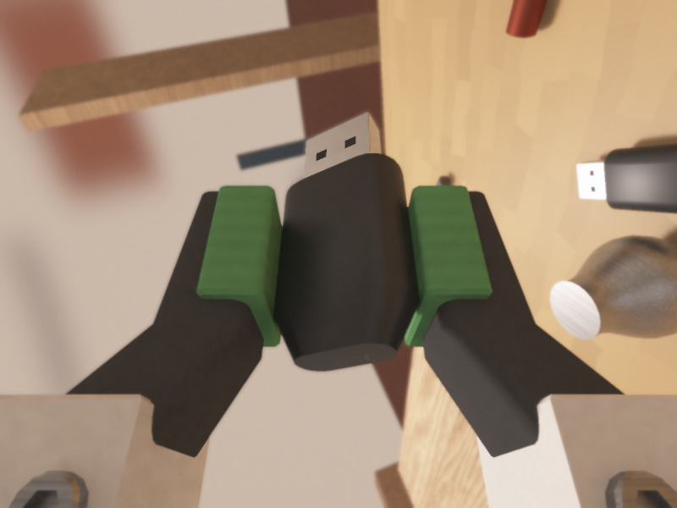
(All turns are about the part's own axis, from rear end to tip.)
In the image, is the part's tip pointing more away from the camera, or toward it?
away

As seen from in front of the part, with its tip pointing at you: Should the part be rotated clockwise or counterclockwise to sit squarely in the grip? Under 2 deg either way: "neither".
counterclockwise

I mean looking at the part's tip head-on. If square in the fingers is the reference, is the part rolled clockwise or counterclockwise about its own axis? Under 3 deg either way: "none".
clockwise
